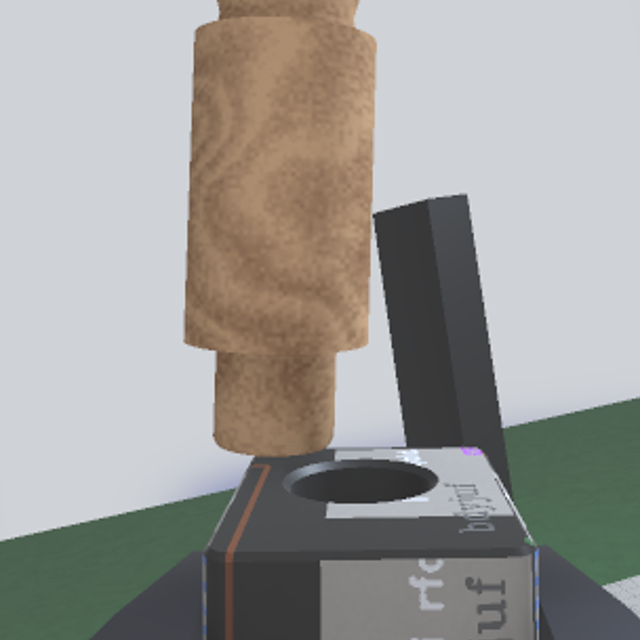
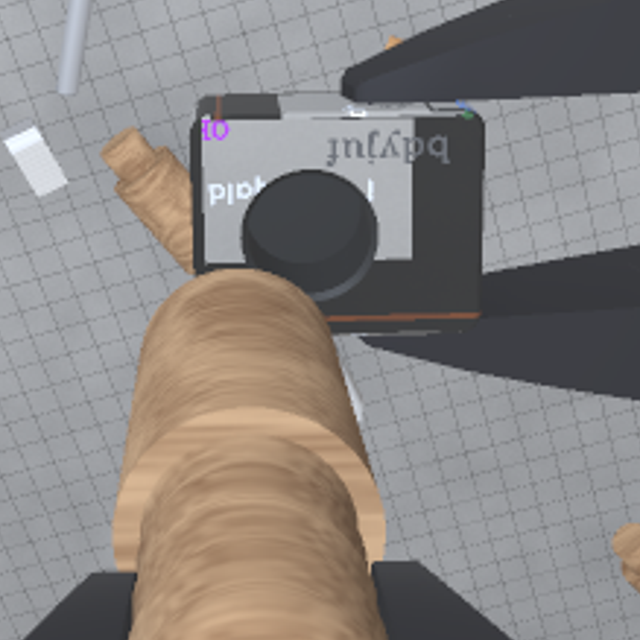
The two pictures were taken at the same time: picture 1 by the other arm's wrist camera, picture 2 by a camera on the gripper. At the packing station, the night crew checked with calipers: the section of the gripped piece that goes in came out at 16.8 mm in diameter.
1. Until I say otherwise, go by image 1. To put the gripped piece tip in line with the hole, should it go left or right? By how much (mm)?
11.5 mm right
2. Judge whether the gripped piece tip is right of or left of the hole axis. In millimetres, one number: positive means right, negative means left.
-11.5
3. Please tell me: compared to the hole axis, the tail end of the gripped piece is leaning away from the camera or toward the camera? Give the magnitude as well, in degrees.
1.0 degrees toward
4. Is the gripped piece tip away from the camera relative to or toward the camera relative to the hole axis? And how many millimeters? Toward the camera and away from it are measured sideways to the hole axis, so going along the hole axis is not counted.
11.7 mm away
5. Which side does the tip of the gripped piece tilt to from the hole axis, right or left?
left
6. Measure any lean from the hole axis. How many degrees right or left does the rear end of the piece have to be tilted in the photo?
2.3° left.
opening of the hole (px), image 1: (360, 479)
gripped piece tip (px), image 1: (273, 440)
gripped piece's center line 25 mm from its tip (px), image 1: (279, 263)
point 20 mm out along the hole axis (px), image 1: (358, 321)
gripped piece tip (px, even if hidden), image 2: (235, 325)
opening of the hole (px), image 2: (309, 236)
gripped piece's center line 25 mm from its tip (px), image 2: (240, 397)
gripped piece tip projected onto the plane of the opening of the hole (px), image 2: (235, 318)
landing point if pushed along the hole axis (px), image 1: (273, 458)
